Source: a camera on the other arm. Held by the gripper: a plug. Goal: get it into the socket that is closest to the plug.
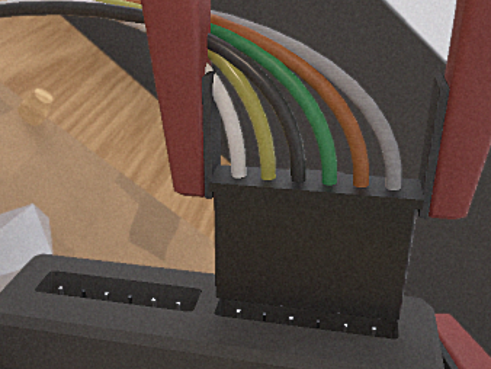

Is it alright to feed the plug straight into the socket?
Yes. It's lined up and straight, so push it straight in.

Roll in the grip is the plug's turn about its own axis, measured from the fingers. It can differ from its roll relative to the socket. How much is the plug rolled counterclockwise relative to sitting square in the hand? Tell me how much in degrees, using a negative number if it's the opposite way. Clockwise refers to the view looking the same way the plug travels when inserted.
0.0

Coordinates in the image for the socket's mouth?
[304, 314]

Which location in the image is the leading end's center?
[305, 298]

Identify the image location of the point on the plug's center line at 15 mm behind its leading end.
[309, 239]

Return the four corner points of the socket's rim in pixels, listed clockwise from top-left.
[221, 291], [396, 312], [399, 339], [213, 315]

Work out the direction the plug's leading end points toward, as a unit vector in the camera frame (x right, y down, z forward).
[0.02, 0.89, 0.45]

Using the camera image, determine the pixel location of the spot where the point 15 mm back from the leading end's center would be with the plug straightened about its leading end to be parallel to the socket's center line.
[309, 239]

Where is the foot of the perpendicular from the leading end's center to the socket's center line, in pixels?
[305, 298]

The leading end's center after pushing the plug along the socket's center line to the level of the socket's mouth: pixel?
[304, 314]

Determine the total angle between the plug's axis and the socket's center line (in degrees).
0.0
